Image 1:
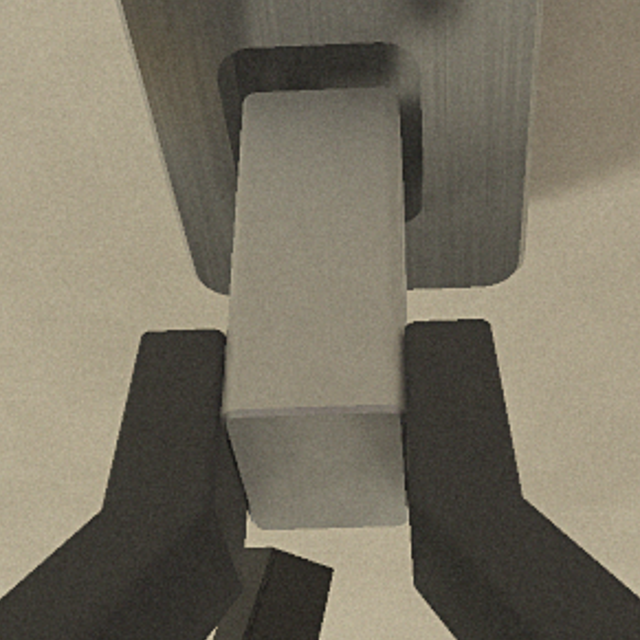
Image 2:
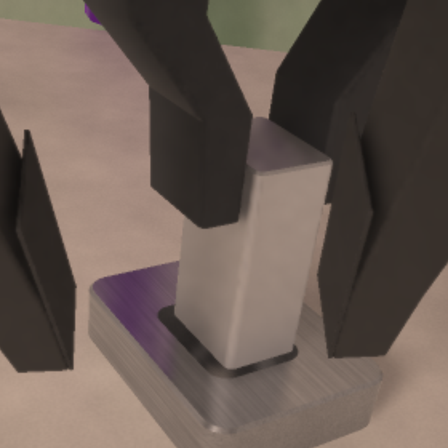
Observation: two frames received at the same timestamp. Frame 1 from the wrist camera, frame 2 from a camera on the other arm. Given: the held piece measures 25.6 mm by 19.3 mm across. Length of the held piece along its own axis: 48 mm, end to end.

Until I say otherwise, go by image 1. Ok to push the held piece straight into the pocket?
Yes. It's lined up and straight, so guide it straight in.
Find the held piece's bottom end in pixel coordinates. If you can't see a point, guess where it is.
(328, 163)
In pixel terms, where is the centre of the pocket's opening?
(326, 144)
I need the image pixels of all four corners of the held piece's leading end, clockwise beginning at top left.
(246, 93), (393, 87), (401, 225), (272, 230)
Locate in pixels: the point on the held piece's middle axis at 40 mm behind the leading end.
(324, 416)
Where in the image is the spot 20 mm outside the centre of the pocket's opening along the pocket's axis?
(324, 260)
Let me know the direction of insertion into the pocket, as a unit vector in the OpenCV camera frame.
[-0.01, -0.86, 0.52]
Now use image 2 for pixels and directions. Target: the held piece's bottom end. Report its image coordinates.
(232, 332)
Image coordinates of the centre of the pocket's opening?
(226, 332)
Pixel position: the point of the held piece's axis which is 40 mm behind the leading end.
(256, 178)
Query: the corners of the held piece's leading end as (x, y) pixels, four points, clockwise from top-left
(174, 313), (235, 298), (292, 351), (228, 370)
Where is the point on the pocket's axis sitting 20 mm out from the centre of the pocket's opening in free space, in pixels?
(236, 260)
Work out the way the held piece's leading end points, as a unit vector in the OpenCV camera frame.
[-0.08, 0.81, 0.59]
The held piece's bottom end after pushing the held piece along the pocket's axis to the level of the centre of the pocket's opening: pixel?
(231, 336)
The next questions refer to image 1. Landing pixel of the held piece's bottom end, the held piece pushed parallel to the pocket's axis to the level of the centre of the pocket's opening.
(329, 156)
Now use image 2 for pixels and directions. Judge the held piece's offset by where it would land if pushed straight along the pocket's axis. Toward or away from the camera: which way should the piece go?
Away from the camera
